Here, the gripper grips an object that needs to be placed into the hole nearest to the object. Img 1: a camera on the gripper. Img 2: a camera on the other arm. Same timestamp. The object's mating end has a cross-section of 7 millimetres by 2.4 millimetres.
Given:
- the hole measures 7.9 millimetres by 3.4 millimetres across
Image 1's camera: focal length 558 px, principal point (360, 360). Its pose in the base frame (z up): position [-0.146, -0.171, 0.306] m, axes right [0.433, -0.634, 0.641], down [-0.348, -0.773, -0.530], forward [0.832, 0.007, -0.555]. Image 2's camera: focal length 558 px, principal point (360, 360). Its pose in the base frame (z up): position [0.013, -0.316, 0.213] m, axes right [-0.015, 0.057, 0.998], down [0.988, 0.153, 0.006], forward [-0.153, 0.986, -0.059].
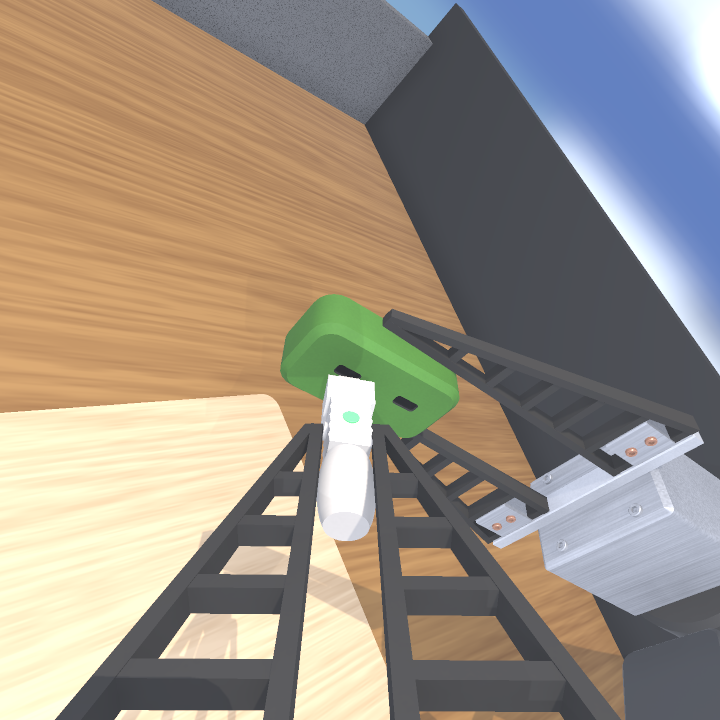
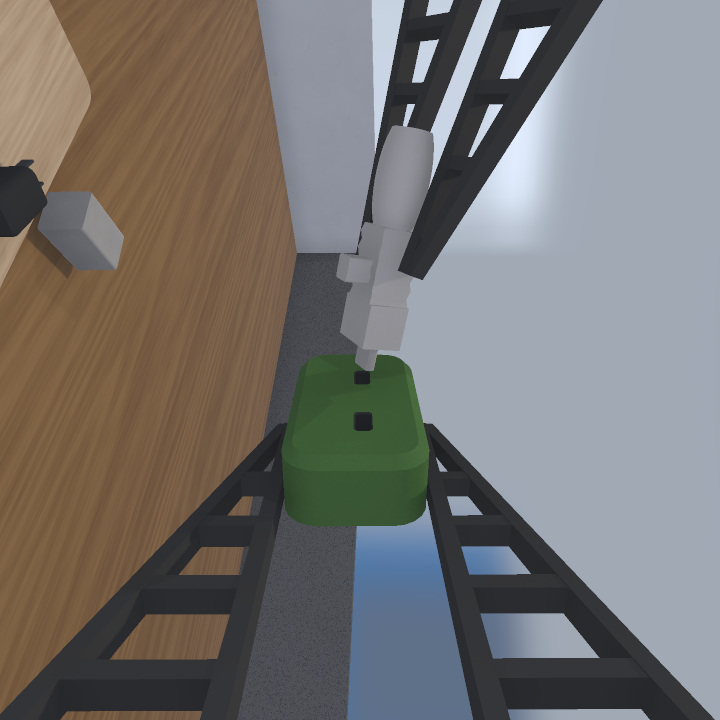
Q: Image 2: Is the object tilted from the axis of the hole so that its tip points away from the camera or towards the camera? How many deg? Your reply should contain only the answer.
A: 6° towards

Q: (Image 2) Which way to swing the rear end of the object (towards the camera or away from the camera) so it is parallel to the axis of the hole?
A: Towards

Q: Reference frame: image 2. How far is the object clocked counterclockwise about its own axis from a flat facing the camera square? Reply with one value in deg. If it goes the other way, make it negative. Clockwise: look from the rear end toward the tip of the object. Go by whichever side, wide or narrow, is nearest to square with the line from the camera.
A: 30

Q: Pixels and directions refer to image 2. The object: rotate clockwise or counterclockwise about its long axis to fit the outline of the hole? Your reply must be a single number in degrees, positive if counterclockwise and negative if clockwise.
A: -25

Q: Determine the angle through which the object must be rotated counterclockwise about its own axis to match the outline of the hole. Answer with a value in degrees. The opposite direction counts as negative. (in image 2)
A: -25

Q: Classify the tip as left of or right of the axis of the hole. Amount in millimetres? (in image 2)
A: 0 mm

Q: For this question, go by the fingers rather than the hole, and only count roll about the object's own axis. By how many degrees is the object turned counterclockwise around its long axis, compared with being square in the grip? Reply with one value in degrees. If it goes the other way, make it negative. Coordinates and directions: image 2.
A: -10

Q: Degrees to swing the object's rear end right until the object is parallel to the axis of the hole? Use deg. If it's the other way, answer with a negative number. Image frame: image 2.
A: -11
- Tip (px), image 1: (348, 380)
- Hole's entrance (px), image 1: (347, 373)
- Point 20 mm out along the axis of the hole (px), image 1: (345, 423)
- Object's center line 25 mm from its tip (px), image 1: (347, 431)
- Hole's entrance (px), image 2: (362, 377)
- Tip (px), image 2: (363, 366)
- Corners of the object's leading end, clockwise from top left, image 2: (354, 361), (362, 361), (374, 371), (365, 371)
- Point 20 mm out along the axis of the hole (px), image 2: (362, 304)
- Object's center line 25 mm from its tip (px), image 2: (383, 271)
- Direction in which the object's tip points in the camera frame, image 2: [-0.19, 0.94, 0.29]
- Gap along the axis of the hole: 3 mm
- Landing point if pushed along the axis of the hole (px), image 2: (363, 377)
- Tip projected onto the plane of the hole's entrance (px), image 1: (348, 372)

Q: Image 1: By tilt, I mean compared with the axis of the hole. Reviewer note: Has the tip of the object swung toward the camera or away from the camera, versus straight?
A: The tip has swung 12° away from the camera.

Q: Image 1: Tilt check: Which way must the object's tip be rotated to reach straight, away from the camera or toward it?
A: The tip must be rotated 12° toward the camera.
